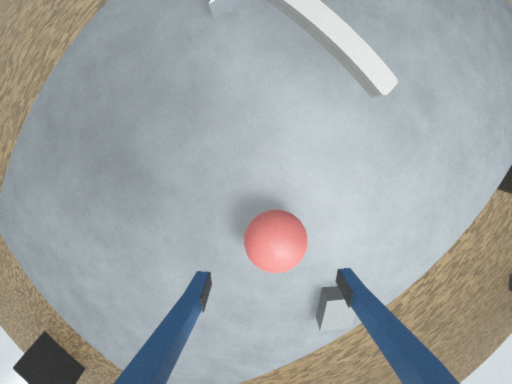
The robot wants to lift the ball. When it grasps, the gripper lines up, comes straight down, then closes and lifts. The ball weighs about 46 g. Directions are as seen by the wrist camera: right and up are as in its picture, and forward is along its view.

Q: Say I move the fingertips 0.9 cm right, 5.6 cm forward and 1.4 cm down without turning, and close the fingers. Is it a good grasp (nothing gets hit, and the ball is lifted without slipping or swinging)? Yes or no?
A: No

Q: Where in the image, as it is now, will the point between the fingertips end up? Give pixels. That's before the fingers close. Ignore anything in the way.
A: (279, 269)

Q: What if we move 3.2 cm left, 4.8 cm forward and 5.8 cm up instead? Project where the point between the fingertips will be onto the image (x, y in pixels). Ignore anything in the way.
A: (230, 185)

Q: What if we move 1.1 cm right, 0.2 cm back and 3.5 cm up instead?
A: (295, 222)

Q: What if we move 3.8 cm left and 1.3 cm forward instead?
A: (216, 271)

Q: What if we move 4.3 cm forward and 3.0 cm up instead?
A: (271, 222)
